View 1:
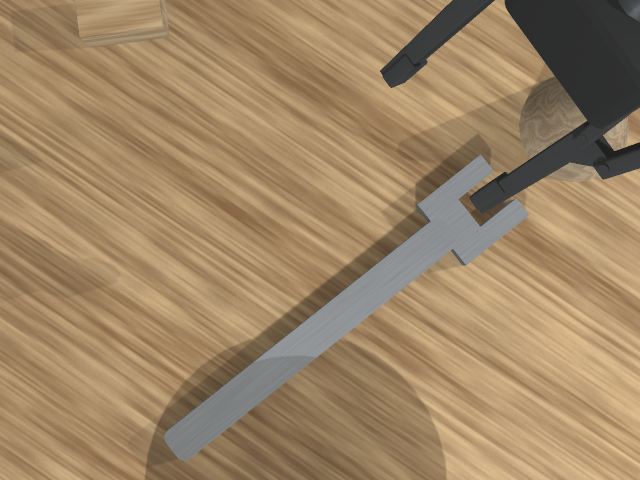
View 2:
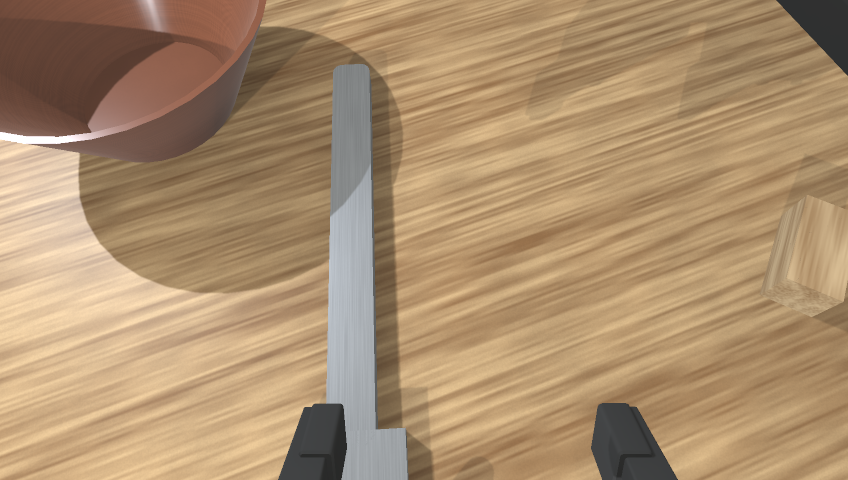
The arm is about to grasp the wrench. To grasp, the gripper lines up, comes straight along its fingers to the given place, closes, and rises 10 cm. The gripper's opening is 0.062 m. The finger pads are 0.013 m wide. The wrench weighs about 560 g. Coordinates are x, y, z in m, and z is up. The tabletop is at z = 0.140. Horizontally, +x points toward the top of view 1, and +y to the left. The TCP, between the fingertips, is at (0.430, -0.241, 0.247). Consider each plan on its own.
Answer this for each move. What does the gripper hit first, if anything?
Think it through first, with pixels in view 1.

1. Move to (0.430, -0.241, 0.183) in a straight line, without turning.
Path of the gripper's tip: (436, 139) to (419, 158)
Height above the table: 0.107 m to 0.043 m
Nothing is in the way.
Answer: Nothing

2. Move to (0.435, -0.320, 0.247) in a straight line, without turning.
Path of the gripper's tip: (436, 139) to (604, 128)
Height above the table: 0.107 m to 0.107 m
Nothing is in the way.
Answer: Nothing

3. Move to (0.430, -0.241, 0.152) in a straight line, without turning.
Path of the gripper's tip: (436, 139) to (412, 166)
Height above the table: 0.107 m to 0.012 m
After 0.090 m, a finger hits the wrench at (451, 206).
Answer: The wrench

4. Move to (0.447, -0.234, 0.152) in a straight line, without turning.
Path of the gripper's tip: (436, 139) to (401, 138)
Height above the table: 0.107 m to 0.012 m
After 0.091 m, a finger hits the wrench at (444, 183).
Answer: The wrench
